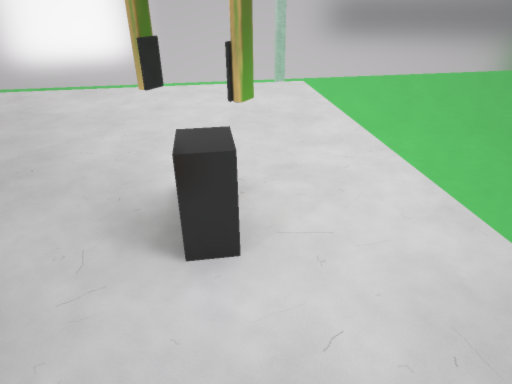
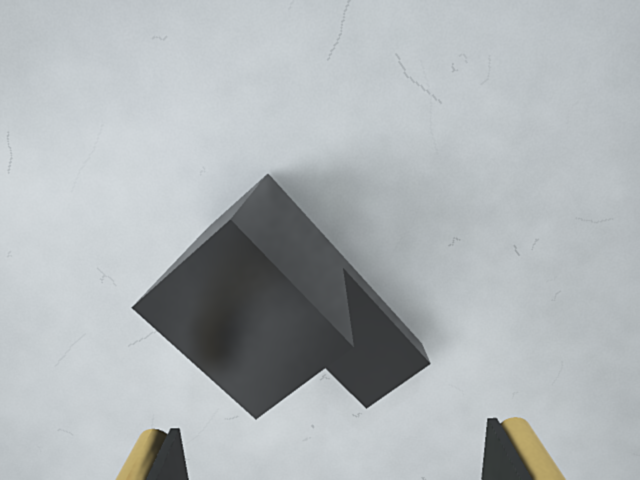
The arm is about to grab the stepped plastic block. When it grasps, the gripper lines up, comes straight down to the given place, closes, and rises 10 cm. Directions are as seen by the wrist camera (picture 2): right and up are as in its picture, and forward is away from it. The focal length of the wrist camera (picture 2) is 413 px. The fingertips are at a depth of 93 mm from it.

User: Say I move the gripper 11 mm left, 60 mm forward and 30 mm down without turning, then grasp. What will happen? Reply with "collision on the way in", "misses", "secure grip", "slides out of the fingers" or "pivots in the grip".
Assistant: misses

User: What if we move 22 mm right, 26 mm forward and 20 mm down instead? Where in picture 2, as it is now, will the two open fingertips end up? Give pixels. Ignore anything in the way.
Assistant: (291, 476) and (523, 470)

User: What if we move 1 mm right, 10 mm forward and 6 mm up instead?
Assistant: (202, 410) and (470, 401)
